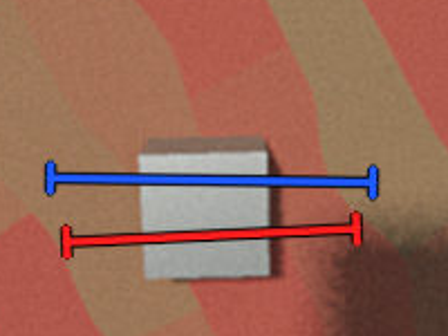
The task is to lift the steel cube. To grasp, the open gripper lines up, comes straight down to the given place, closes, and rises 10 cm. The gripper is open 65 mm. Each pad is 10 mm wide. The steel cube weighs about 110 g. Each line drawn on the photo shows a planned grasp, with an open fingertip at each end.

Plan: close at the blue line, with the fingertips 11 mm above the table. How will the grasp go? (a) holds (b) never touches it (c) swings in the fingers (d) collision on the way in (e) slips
a
